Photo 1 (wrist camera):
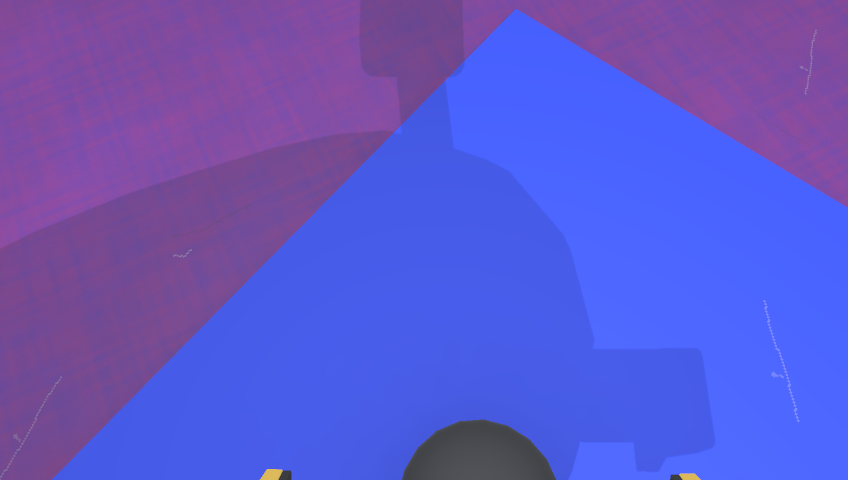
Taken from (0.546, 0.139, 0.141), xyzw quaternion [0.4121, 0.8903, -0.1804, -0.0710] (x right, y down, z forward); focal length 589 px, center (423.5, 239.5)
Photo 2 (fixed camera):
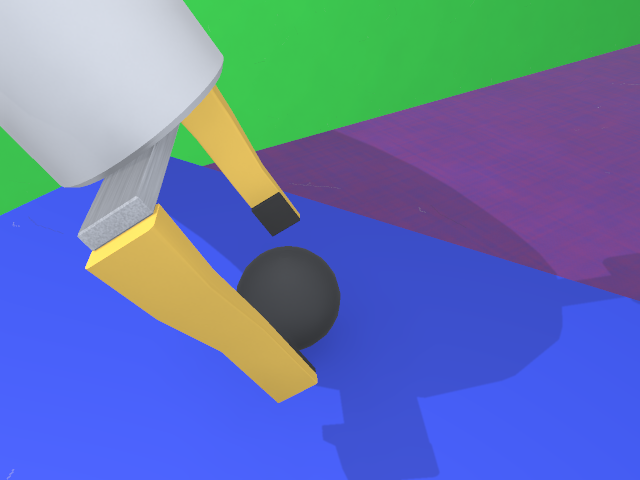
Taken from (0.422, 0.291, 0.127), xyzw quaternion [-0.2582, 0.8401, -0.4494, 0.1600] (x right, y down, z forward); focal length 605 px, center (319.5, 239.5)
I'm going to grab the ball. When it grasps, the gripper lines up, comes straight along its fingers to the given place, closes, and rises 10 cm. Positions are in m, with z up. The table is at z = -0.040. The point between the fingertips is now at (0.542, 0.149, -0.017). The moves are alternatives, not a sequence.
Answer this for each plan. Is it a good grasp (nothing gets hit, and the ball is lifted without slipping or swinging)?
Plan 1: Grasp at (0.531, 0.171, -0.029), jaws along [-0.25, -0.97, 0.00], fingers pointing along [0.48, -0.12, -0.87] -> No
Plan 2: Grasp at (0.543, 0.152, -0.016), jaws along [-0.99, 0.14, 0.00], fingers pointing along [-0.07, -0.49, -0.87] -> Yes
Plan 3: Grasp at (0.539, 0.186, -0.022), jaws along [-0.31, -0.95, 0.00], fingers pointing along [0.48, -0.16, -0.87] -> No
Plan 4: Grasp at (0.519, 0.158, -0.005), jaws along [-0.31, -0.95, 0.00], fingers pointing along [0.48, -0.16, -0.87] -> No
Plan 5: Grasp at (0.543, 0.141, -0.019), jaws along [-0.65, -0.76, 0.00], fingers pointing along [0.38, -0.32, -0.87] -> Yes
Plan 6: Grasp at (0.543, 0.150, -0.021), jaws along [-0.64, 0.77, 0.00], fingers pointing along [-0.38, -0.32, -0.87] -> Yes
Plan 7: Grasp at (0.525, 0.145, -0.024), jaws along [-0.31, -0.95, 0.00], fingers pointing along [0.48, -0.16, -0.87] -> No
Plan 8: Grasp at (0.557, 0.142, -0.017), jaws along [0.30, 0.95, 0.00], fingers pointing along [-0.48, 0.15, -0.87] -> No
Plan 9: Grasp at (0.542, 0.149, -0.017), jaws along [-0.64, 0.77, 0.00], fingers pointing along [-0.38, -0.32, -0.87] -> Yes
